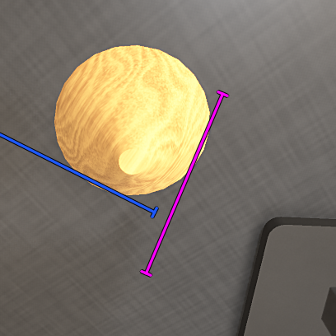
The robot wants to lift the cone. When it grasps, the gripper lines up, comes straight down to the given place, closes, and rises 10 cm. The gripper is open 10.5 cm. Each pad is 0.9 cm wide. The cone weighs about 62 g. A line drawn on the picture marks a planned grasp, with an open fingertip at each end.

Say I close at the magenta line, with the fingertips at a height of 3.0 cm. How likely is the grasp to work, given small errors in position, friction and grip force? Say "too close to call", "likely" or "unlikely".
unlikely
